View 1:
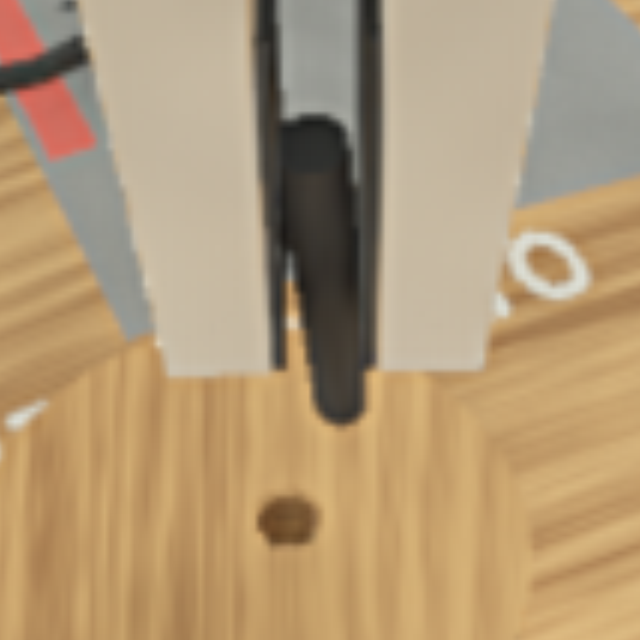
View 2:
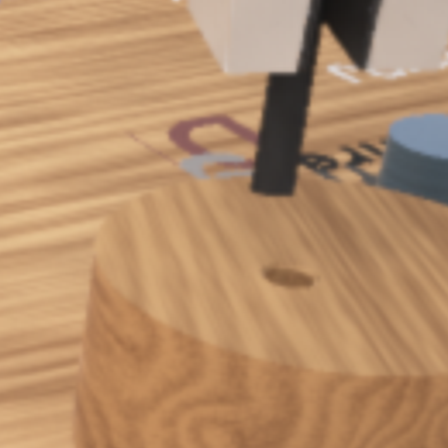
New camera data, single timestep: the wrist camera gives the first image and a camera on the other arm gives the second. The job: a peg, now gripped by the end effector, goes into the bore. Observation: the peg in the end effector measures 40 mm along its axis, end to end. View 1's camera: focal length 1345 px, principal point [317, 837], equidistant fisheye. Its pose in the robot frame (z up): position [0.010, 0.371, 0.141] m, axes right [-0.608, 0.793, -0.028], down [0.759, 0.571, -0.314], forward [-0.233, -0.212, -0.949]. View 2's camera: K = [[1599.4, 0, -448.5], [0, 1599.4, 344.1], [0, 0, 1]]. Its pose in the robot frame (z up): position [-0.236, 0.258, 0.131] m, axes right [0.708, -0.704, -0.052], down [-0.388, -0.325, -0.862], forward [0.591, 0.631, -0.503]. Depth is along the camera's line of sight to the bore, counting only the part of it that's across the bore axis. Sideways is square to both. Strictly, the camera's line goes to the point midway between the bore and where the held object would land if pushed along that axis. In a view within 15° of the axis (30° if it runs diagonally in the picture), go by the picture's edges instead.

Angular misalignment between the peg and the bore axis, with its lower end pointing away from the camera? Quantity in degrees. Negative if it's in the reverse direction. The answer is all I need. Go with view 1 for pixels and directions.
11
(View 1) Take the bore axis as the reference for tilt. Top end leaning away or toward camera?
toward
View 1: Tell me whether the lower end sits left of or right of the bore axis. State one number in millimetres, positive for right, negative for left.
5.6
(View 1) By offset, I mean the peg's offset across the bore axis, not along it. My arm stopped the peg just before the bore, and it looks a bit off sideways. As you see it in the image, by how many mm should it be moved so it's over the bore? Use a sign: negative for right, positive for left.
+5.6 mm
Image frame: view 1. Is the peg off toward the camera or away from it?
away
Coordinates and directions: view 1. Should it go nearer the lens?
Yes
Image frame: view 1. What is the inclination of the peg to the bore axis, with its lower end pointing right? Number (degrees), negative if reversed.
3
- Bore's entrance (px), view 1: [287, 518]
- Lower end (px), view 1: [340, 401]
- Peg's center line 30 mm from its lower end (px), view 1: [320, 221]
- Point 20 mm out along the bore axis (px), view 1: [275, 395]
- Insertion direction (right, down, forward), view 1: [0.03, 0.31, 0.95]
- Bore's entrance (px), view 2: [290, 275]
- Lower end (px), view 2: [271, 192]
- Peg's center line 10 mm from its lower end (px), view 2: [285, 112]
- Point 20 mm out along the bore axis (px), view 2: [319, 132]
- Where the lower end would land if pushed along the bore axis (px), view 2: [253, 289]
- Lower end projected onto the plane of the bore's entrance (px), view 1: [342, 483]
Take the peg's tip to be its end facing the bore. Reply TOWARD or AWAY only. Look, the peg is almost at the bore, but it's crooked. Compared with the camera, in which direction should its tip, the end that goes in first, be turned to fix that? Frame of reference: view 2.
AWAY
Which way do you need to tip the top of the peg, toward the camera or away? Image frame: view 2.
toward
